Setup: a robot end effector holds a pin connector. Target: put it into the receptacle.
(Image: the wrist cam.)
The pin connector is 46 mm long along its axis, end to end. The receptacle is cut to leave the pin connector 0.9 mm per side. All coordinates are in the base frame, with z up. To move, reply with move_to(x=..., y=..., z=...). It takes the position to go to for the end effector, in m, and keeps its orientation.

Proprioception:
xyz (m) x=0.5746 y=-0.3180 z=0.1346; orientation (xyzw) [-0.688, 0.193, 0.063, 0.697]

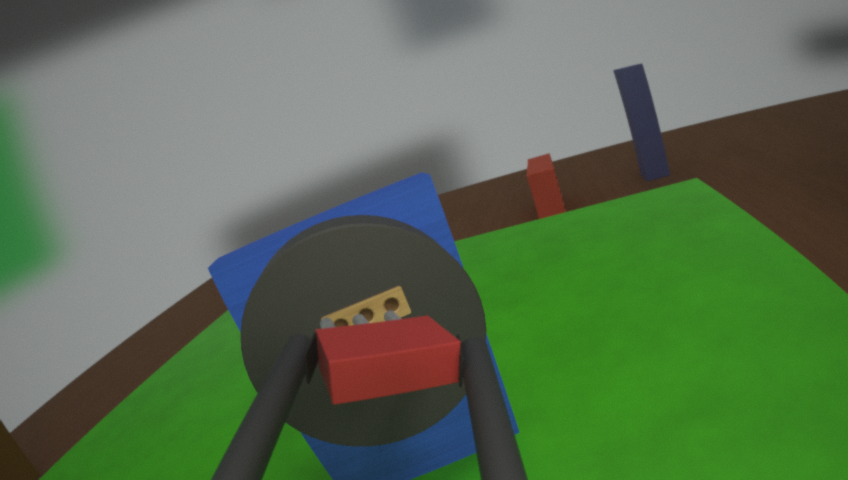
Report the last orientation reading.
[-0.688, 0.193, 0.063, 0.697]
